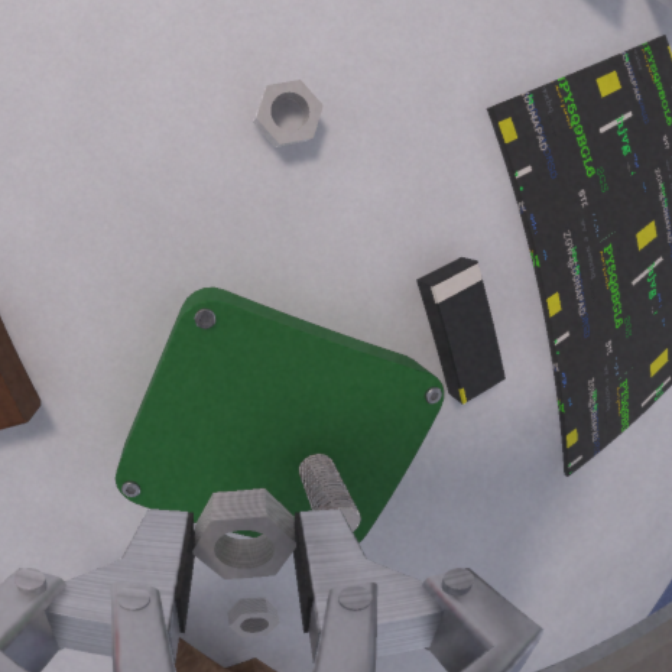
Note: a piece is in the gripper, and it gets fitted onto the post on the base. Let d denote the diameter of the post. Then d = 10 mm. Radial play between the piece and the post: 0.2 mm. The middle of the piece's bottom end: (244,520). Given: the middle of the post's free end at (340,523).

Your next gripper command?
Swing the piece's tail end 5 degrees right, pivoting on its leading end. Move the piece 18.7 mm right and 19.5 mm away from the camera. Then slide it straight on.
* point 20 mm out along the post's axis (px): (366,580)
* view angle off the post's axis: 43 degrees
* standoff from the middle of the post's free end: 12.1 mm
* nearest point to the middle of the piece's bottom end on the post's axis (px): (355,556)
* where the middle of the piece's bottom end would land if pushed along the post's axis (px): (239,486)
